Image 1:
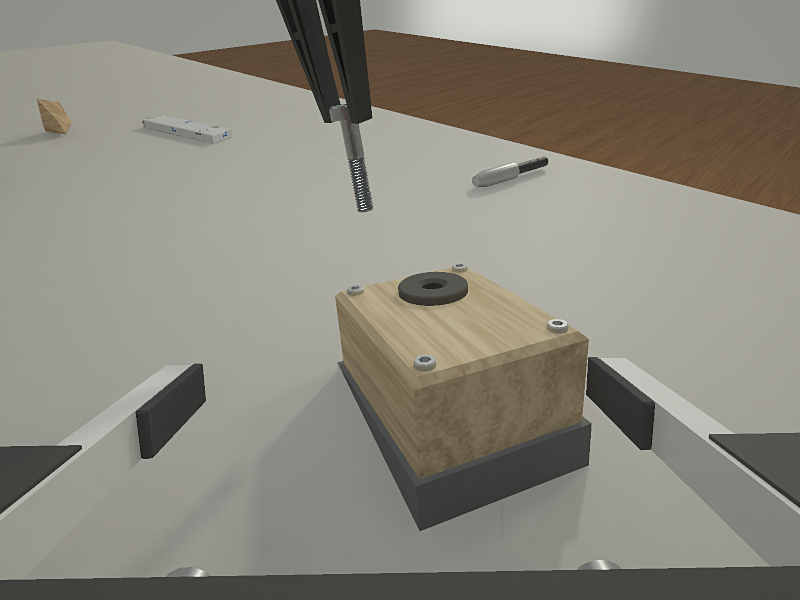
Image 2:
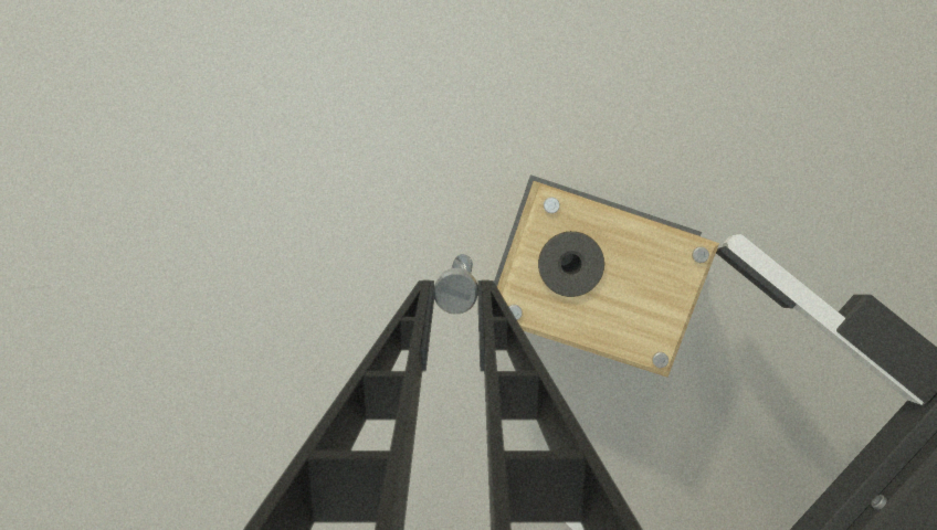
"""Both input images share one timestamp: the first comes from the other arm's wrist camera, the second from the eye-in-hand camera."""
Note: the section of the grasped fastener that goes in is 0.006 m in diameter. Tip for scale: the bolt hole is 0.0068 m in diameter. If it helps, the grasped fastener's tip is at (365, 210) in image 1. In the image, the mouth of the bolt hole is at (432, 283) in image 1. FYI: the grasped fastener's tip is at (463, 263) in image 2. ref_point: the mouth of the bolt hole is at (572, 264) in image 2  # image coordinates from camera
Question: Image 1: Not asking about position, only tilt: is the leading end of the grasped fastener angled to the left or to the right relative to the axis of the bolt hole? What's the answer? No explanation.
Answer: Right

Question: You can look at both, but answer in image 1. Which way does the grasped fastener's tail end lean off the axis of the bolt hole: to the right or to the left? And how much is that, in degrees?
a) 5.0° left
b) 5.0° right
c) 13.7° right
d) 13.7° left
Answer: a
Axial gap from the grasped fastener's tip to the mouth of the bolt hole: 17 mm
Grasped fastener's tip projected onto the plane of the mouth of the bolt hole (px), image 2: (463, 255)
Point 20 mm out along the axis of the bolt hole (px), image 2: (581, 274)
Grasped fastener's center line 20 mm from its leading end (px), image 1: (354, 151)
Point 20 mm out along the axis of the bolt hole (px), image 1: (429, 220)
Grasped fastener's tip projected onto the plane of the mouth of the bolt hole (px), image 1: (370, 258)
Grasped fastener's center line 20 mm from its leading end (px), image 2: (458, 279)

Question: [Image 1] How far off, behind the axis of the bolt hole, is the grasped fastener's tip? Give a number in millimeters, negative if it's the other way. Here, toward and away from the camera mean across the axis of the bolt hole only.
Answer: +29

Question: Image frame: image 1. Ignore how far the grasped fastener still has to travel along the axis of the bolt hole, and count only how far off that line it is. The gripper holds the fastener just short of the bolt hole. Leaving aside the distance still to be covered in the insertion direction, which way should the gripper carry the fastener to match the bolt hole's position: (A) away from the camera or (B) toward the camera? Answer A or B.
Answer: B

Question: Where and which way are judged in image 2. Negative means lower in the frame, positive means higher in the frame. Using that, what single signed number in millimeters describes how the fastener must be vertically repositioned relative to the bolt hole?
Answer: -3 mm
